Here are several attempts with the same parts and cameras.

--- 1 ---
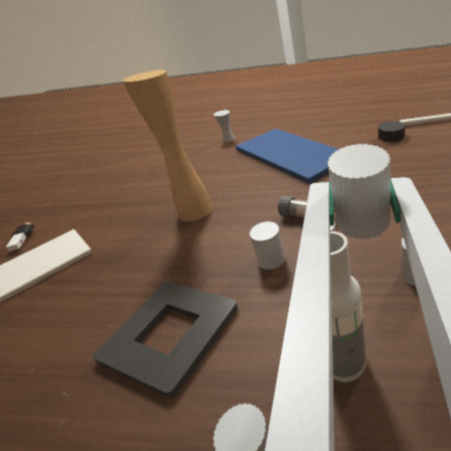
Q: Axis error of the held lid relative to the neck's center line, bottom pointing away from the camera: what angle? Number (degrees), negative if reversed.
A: 6
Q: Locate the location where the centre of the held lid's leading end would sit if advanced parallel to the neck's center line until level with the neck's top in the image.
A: (364, 240)

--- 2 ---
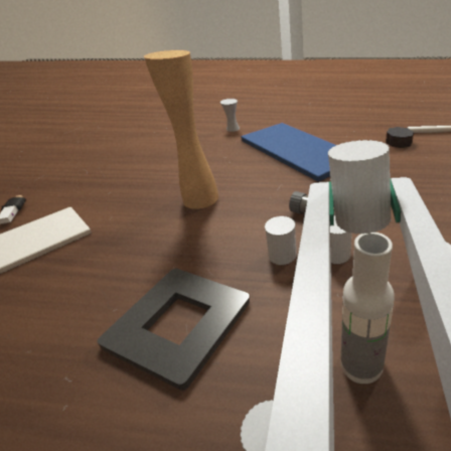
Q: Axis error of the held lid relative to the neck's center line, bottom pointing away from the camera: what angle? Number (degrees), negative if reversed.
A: -6
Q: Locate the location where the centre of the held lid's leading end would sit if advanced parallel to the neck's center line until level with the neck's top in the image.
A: (361, 245)
